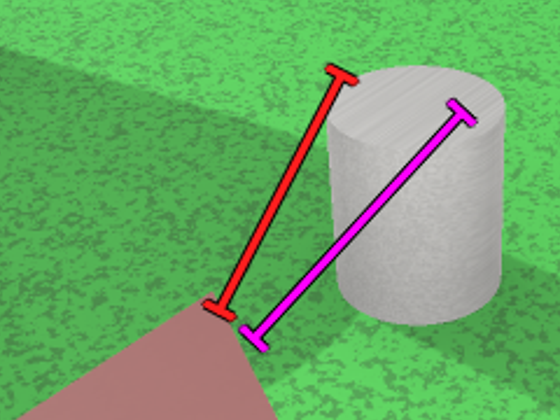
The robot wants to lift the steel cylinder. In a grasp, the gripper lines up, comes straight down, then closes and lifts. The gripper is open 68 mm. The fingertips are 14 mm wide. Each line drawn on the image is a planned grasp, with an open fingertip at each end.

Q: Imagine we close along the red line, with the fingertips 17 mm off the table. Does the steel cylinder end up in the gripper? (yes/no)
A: no
